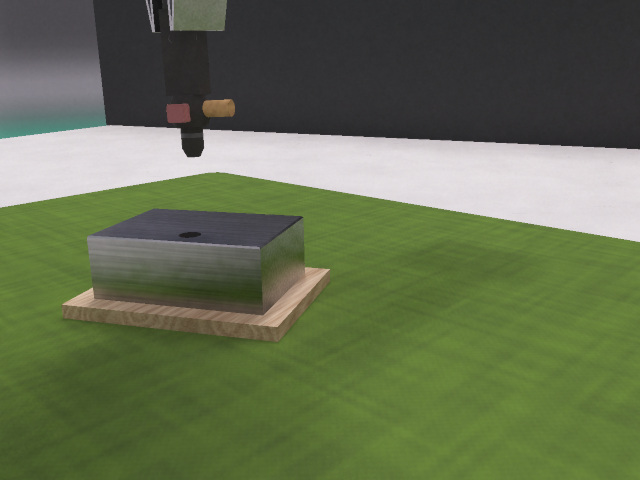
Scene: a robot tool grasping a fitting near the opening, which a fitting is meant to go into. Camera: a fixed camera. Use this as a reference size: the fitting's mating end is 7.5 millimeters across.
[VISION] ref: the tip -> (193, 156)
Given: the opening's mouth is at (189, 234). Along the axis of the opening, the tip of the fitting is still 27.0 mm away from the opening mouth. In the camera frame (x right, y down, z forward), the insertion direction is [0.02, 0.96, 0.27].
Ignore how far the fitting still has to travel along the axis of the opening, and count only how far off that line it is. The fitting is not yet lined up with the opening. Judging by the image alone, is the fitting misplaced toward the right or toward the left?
Toward the right
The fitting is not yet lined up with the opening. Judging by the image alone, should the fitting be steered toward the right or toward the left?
Toward the left
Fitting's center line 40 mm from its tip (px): (183, 35)
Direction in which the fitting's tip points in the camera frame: [0.04, 0.97, 0.22]
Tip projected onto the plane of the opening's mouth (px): (199, 232)
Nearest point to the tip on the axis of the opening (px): (183, 158)
